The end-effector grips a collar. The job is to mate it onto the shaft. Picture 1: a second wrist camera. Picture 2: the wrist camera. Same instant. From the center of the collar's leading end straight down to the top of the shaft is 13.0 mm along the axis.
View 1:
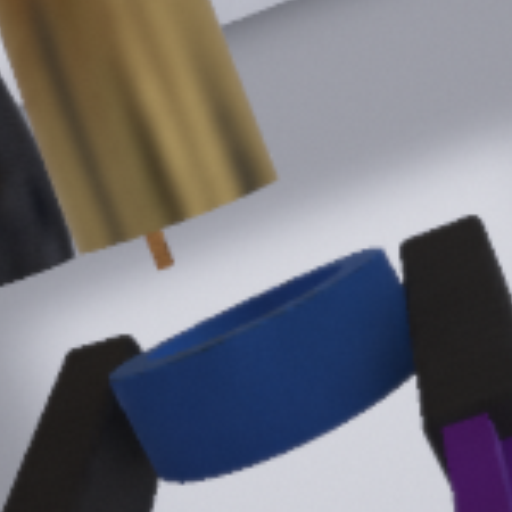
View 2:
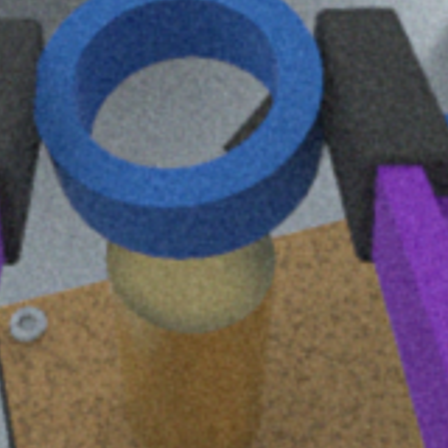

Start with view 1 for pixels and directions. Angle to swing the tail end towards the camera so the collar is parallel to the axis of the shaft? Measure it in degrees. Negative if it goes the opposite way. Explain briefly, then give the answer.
Leading end at (245, 312)
10 mm back along its center line: (285, 391)
If it were straight, that would be at (278, 392)
The difference has a component of 2.2 px nearer to the camera
At about 2.41 px/mm, that's 2.2 / 2.41 = 0.9 mm
Its tail end leans asin(0.9 / 10) = 5° that way, so its leading end points further from the camera
Answer: -5
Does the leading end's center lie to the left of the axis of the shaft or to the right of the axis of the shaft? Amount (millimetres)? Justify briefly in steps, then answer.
Leading end at (245, 312), shaft at (178, 215)
Gap along the axis ≈ 13.0 mm
Pushed straight on, it lands at (201, 202)
Its miss has a component of 25.9 px to the right
Scale that way ≈ 9.56 px/mm
Offset = 25.9 / 9.56 = 2.7 mm
Answer: 2.7 mm right
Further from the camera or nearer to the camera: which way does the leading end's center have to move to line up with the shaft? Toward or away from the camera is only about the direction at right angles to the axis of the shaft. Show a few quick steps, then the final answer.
View 1: leading end at (245, 312), shaft at (178, 215)
View 2: leading end at (185, 135), shaft at (189, 253)
Let g be the gap along the axis, d the offset away from view 1's camera, and s the offset to the right in view 1
s ≈ 2.7 mm
In view 1 it looks 12.5 mm out along the axis: 1.0 g - 0.06 d = 12.5
In view 2 it looks 14.1 mm out along the axis: 0.51 g + 0.82 d + 0.26 s = 14.1
Solving: g = 13.0 mm, d = 8.3 mm
Answer: Nearer
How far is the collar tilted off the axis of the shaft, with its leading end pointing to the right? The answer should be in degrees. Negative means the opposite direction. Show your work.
Leading end at (245, 312)
10 mm back along its center line: (285, 391)
If it were straight, that would be at (278, 392)
The difference has a component of 6.8 px to the right
At about 9.06 px/mm, that's 6.8 / 9.06 = 0.8 mm
Its tail end leans asin(0.8 / 10) = 5° that way, so its leading end points to the left
Answer: -5
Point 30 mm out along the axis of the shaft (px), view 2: (185, 105)
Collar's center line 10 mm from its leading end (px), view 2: (176, 88)
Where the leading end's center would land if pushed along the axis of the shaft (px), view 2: (187, 194)
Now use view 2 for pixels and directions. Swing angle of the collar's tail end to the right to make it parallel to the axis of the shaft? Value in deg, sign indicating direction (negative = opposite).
6
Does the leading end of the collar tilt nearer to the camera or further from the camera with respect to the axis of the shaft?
Further
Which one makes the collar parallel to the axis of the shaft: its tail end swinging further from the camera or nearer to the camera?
Further
